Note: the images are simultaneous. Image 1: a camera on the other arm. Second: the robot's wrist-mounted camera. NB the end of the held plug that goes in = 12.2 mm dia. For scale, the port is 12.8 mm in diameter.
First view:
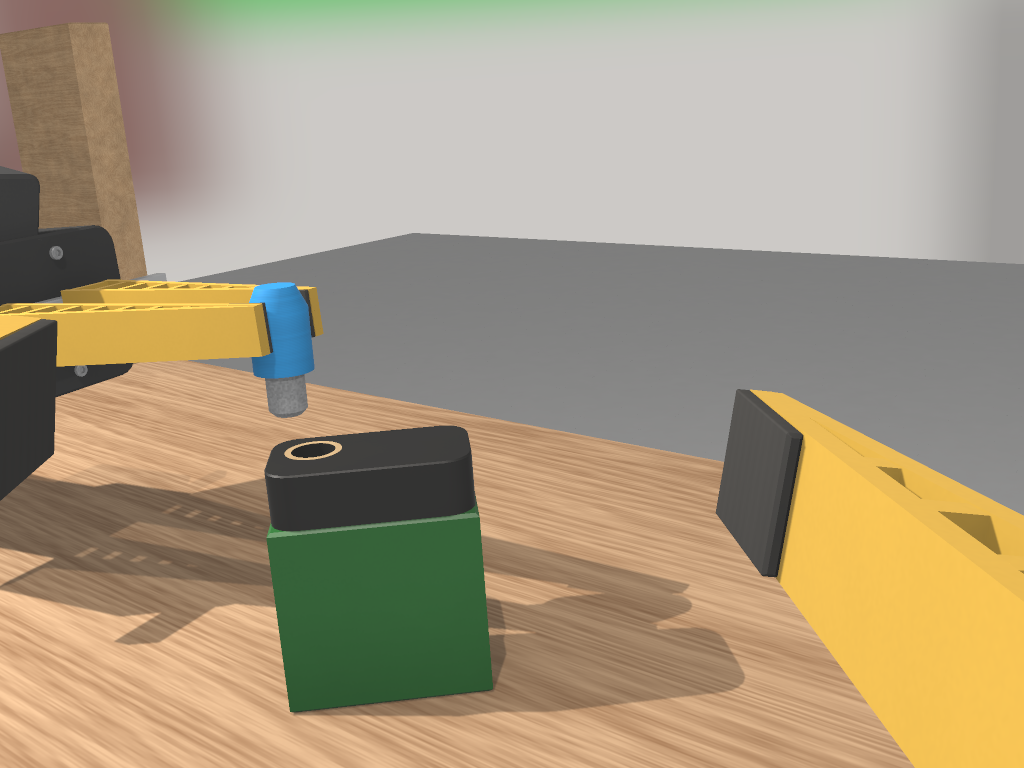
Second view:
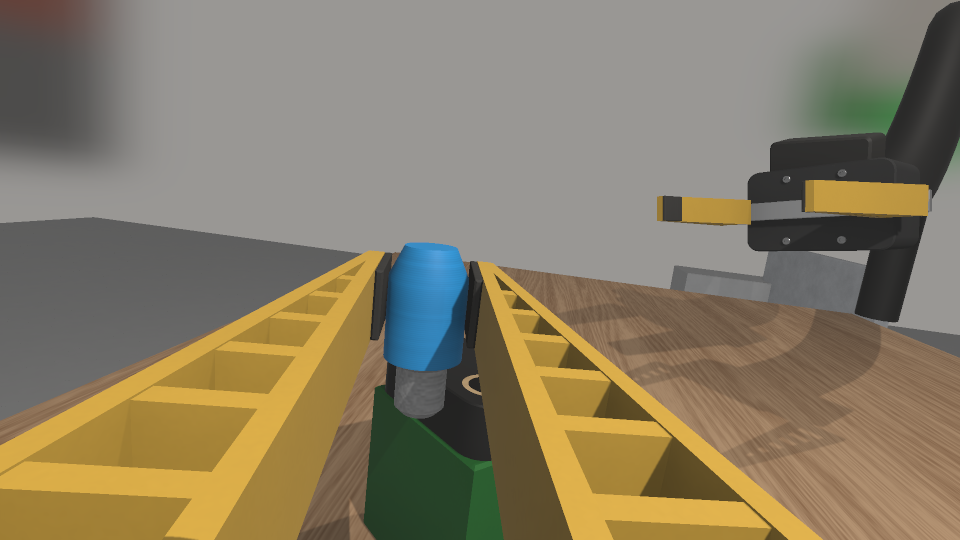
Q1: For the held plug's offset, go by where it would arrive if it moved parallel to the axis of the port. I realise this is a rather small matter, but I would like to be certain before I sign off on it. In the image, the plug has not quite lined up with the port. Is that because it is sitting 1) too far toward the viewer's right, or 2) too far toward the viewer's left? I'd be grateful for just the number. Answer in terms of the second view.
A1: 2

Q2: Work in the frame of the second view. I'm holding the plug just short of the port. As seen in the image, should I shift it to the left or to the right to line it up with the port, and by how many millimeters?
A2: To the right, 18 mm

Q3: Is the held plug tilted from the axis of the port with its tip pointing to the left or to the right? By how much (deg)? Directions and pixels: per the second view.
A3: 1° right

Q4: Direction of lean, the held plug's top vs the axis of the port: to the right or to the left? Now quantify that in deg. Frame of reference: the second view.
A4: 1° left

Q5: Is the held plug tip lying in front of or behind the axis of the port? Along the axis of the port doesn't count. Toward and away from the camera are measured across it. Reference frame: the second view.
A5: In front

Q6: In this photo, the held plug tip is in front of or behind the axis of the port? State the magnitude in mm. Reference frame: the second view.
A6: 27 mm in front
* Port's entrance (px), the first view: (313, 450)
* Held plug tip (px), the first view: (289, 413)
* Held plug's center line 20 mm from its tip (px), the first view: (282, 352)
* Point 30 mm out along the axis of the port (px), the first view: (301, 349)
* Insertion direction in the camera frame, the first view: [0.07, 0.96, 0.27]
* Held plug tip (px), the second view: (418, 410)
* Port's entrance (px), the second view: (489, 385)
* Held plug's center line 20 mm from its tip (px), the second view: (424, 332)
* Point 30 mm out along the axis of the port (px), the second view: (501, 287)
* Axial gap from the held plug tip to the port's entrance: 3 mm
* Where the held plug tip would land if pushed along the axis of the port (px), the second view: (417, 420)
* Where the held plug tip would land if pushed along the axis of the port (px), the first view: (290, 422)
